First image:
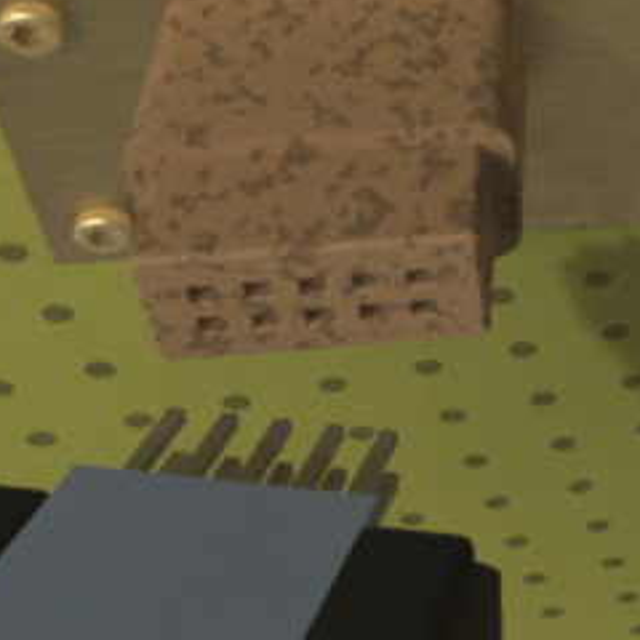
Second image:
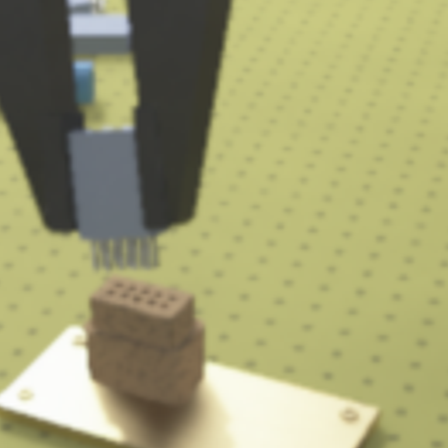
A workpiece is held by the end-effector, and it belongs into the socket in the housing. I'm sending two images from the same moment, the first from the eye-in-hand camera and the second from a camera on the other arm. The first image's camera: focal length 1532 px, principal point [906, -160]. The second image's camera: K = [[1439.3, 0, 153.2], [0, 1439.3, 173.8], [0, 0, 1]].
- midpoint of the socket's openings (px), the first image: [317, 302]
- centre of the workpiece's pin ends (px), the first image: [284, 447]
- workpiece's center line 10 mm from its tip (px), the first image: [210, 564]
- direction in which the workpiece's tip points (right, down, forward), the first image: [0.06, -0.32, 0.95]
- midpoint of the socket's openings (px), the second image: [141, 295]
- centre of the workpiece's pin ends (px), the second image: [126, 269]
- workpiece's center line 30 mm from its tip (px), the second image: [113, 137]
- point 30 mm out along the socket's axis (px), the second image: [134, 180]
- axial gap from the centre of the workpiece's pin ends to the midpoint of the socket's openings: 0.9 cm
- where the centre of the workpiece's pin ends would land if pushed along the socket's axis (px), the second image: [128, 301]
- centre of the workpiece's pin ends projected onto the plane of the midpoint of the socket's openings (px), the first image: [302, 332]

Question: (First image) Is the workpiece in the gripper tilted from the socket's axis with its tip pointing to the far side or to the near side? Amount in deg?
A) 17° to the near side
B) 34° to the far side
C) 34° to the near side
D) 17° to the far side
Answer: D

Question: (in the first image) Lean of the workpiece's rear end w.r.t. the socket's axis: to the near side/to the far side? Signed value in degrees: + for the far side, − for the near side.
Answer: -17

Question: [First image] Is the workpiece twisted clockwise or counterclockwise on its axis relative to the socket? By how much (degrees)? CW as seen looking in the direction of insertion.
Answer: 0°

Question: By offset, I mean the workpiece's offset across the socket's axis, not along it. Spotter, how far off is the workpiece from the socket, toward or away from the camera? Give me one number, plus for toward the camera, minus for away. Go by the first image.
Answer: -4 mm

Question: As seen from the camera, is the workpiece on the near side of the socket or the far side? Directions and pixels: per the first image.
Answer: far

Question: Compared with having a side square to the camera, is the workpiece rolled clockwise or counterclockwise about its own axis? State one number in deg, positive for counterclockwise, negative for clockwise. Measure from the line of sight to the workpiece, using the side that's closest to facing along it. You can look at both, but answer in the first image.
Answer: 28

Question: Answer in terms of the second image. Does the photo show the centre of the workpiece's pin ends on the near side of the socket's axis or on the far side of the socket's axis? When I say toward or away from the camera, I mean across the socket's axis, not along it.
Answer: near side

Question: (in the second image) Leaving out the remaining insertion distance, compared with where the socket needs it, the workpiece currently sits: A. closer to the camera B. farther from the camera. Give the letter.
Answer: A
